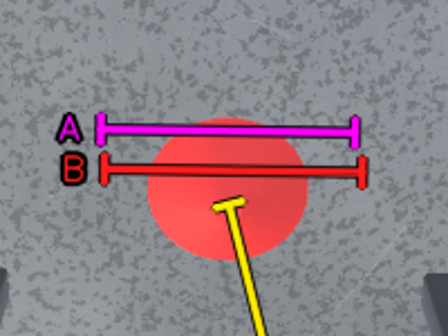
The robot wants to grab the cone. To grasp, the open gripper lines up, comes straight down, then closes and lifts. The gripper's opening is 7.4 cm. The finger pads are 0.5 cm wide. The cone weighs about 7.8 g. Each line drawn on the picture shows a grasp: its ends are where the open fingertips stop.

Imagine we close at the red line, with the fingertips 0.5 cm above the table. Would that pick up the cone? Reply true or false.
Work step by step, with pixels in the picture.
Open fingertips: (104, 169) and (362, 172)
Way in: clear.
The fingers overlap it by 0.5 cm from their tips.
They meet a corner or a slope.
That's too steep for friction to hold.
Answer: false
